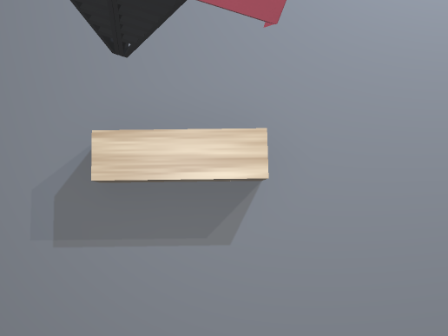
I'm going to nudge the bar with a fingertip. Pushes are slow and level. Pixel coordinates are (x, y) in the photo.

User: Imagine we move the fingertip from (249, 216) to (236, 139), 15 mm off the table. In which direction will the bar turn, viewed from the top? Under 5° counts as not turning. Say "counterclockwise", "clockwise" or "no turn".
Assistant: counterclockwise
